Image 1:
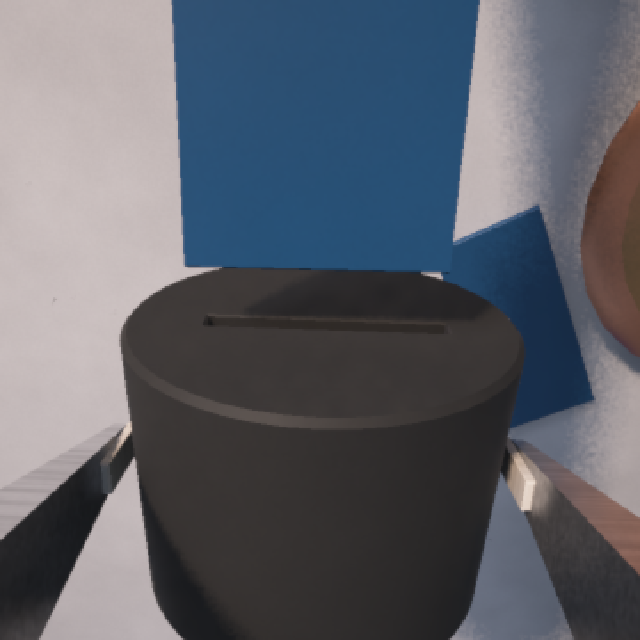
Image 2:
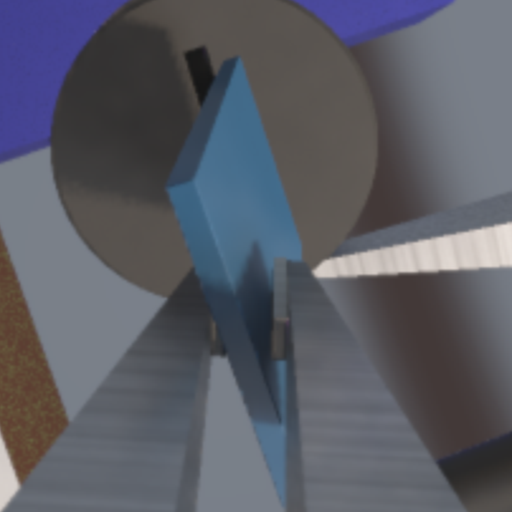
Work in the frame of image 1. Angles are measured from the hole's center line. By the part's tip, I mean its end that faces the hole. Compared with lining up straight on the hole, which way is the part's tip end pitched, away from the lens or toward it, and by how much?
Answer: Toward the lens, 8°
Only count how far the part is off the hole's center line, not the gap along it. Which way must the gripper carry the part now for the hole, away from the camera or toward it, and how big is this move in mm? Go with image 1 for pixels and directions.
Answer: Away from the camera, 6 mm.
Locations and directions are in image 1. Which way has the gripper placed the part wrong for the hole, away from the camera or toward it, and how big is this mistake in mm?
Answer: Toward the camera, 6 mm.
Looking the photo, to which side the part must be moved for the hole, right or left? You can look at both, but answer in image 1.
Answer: Right
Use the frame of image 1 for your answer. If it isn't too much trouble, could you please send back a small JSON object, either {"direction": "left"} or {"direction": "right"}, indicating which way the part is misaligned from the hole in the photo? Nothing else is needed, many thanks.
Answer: {"direction": "left"}
